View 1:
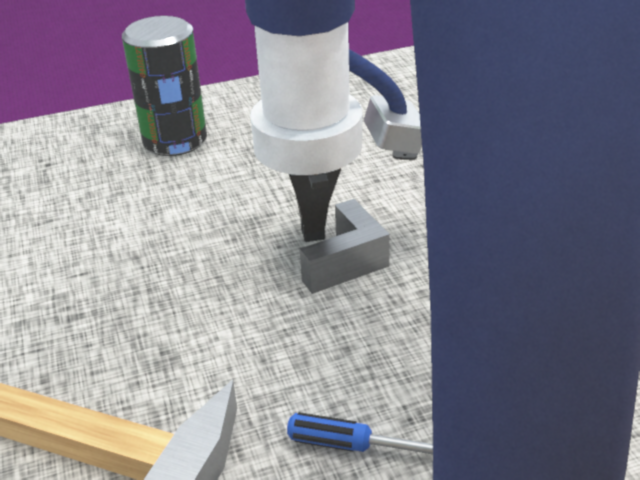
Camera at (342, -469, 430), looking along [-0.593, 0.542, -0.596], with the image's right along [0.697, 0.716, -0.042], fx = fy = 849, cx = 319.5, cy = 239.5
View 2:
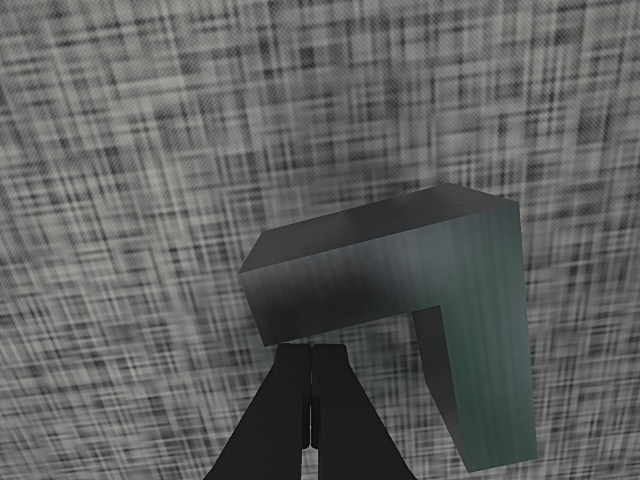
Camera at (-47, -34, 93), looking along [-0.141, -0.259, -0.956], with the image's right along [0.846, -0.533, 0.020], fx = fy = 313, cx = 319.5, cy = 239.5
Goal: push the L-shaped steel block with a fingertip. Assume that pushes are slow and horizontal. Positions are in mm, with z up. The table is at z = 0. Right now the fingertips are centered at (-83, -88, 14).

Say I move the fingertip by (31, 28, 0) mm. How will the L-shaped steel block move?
It slides, and turns clockwise by about 30° (seen from above).

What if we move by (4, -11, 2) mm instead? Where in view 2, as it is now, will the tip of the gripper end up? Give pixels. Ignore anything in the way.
(342, 391)
